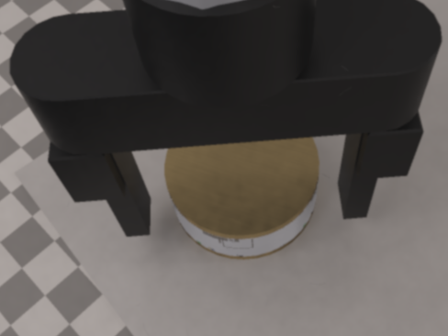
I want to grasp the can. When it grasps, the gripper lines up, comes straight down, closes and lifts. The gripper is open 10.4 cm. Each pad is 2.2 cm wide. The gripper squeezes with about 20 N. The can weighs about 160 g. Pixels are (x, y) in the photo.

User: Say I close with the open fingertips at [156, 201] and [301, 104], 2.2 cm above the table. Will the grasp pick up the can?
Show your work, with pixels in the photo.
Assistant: Way in: clear.
The fingers overlap it by 1.3 cm from their tips.
Width at the pads: 8.3 cm
Once gripped, the pads press on it about 5° from head-on.
Weight: about 160 g
Center of mass: [243, 177], 1.6 cm horizontally from the middle of where it's gripped
The pads can hold that.
Answer: Yes
